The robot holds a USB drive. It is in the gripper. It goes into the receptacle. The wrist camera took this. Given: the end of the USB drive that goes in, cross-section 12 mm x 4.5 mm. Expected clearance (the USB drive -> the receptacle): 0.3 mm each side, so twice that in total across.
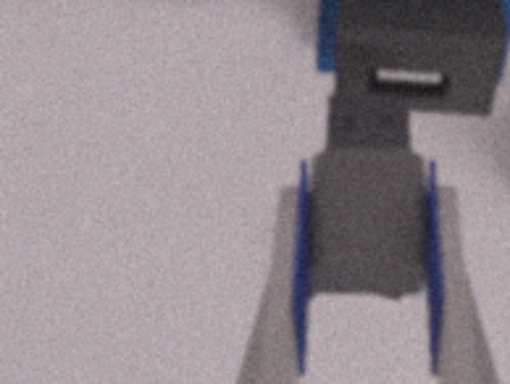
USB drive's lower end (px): (368, 105)
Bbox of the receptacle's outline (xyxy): [367, 69, 450, 98]
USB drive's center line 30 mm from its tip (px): (367, 277)
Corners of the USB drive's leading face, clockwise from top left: (327, 94), (408, 94), (408, 115), (328, 115)
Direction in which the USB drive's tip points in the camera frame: [0.00, -0.63, 0.77]
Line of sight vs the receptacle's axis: 43 degrees
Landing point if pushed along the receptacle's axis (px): (369, 74)
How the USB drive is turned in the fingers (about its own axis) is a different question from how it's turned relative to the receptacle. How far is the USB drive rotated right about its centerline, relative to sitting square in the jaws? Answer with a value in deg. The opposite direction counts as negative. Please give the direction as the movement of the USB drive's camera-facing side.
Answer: 0
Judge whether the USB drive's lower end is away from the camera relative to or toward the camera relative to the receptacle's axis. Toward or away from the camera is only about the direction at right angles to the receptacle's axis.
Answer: Toward
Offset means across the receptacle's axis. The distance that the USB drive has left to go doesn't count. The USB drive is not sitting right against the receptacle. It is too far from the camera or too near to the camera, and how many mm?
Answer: Too near to the camera, by 2.0 mm.
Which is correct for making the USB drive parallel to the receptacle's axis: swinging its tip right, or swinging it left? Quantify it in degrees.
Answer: Right, 1 degree
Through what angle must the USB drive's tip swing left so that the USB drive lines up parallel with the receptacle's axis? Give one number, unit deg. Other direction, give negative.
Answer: -1
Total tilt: 1 degree
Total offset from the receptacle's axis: 6.4 mm
